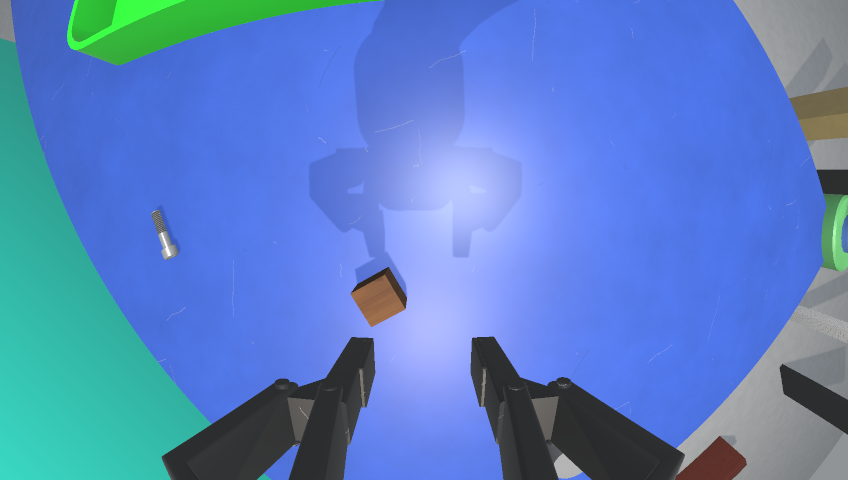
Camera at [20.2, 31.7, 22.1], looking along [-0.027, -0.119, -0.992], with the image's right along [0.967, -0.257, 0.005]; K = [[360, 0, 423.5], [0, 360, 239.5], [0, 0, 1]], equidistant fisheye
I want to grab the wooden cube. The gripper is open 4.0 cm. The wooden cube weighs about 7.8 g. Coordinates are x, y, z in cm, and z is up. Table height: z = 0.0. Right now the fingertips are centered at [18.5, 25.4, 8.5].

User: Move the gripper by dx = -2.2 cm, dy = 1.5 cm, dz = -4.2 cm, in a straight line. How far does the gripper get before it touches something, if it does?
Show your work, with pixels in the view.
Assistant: Path of the gripper's tip: [422, 356] to [374, 304]
Height above the table: 8.5 cm to 4.3 cm
Nothing is in the way.
Answer: All the way

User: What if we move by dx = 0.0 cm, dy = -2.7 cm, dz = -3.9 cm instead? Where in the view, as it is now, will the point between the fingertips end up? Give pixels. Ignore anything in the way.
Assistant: [435, 367]

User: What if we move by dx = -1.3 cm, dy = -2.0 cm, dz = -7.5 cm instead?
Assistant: [411, 337]
